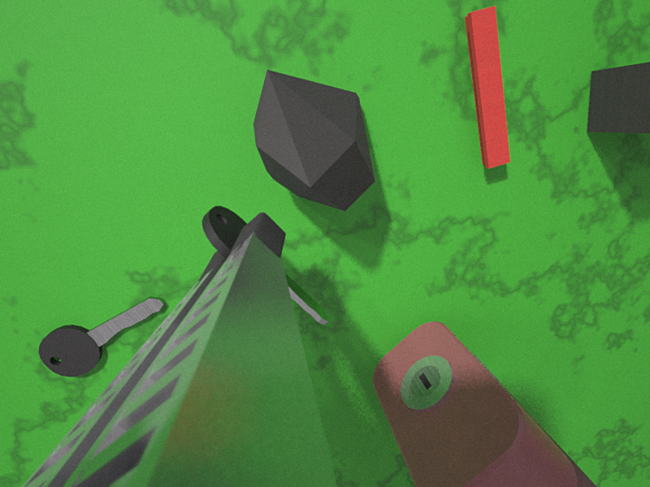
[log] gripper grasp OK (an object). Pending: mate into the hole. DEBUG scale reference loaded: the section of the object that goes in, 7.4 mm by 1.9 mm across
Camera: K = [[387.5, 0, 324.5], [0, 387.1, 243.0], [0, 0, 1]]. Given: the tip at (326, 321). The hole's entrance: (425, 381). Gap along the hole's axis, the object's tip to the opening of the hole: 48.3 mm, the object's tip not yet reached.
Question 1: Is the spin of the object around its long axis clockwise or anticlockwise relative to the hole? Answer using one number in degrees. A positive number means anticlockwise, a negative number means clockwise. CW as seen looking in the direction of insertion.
-12
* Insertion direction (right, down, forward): [0.67, 0.68, 0.32]
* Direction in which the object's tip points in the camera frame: [0.67, 0.68, 0.32]
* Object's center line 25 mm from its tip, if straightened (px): (272, 272)
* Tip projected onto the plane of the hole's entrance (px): (412, 400)
